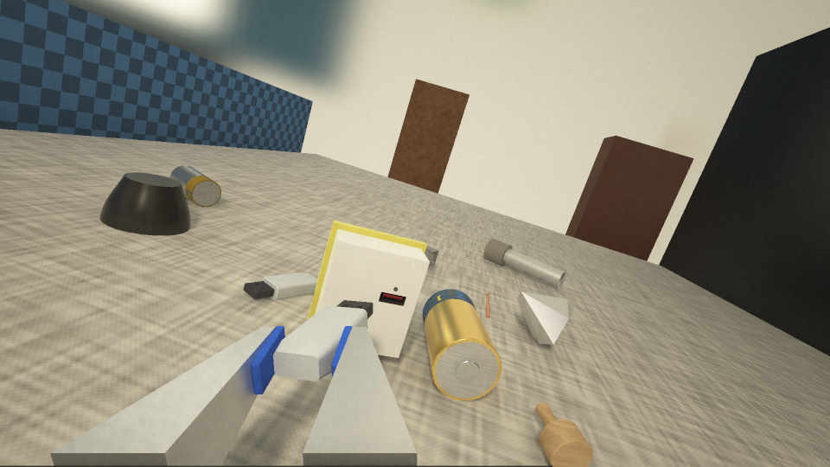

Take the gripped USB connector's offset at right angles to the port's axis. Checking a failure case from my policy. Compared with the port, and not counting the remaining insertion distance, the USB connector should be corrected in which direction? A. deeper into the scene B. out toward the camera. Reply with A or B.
A
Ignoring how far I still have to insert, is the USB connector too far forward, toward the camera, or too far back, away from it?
It's too far forward.
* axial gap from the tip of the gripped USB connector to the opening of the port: 27.7 mm
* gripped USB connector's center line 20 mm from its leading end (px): [336, 327]
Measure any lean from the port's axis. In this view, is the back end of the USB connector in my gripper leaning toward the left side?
Yes
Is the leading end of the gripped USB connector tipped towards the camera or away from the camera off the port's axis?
away
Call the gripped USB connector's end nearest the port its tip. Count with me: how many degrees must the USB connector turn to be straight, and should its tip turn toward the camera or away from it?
11 degrees, toward the camera.
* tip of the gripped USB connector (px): [358, 306]
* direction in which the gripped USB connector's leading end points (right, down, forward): [0.23, -0.17, 0.96]
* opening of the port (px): [392, 299]
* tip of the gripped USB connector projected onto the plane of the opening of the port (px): [354, 278]
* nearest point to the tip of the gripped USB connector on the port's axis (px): [402, 329]
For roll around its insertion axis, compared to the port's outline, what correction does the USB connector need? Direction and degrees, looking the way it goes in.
Clockwise 17°
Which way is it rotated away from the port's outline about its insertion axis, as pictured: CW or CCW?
CCW
